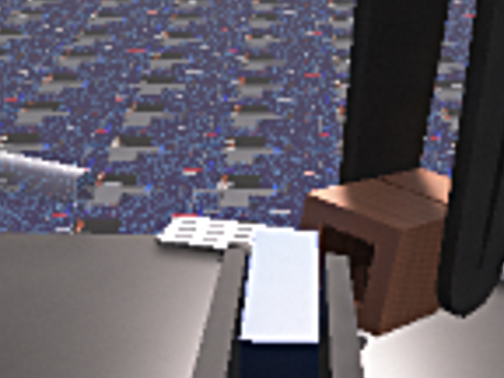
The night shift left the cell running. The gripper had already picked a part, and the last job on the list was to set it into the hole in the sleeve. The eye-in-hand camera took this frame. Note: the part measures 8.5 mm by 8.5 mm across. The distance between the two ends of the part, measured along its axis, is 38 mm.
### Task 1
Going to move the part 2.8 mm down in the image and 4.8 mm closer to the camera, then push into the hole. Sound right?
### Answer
Not yet. Swing the part's rear end 19 degrees up in the image and 30 degrees farther from the camera, pivoting on its tip. Roll it 10 degrees clockwise, as seen from its rear end. Then make that move, and slide it straight in.
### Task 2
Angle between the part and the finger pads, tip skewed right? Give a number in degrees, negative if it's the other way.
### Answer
0
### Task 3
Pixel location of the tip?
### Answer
(285, 260)
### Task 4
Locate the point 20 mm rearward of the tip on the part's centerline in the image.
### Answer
(282, 315)
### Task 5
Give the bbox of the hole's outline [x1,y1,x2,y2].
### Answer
[309, 224, 374, 304]
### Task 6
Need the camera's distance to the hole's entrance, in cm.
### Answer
17.1 cm
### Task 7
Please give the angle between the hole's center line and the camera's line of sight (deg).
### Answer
34
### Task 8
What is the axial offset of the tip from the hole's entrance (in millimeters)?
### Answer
5.6
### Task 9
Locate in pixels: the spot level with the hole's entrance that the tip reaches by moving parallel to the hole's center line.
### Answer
(308, 253)
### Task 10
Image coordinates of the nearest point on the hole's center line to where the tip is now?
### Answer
(318, 271)
